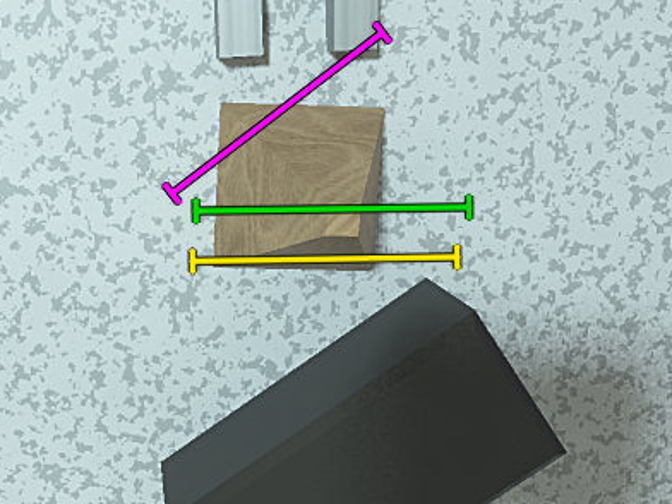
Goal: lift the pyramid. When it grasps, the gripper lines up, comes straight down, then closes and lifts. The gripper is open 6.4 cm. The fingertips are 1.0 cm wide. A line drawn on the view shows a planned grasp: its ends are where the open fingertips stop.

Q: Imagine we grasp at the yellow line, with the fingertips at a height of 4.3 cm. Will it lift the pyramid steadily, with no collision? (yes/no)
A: yes
